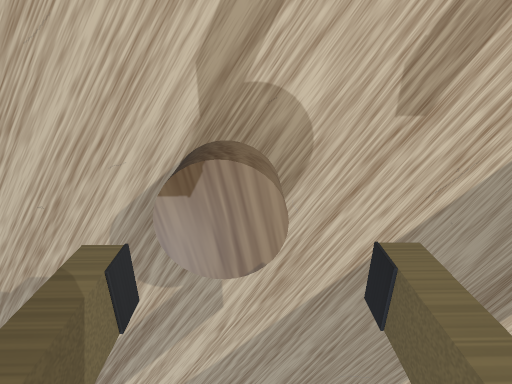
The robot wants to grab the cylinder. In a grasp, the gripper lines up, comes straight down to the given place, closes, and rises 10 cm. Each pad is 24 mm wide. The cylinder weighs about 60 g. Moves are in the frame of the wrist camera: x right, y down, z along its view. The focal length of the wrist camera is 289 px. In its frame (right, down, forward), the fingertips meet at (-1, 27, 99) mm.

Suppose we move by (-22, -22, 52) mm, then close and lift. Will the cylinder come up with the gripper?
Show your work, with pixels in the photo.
Open fingertips: (135, 203) and (288, 202)
Their height above the table: 11 mm
Way in: clear.
The fingers overlap it by 25 mm from their tips.
Width at the pads: 60 mm
Once gripped, the pads press on it head-on.
Weight: about 60 g
Center of mass: (224, 207), 0 mm horizontally from the middle of where it's gripped
The pads can hold that.
Answer: Yes

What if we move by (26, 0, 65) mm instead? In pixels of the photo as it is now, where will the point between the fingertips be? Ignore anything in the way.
(299, 240)

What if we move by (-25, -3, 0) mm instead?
(177, 262)

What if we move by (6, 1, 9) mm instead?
(267, 267)

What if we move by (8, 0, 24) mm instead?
(271, 256)
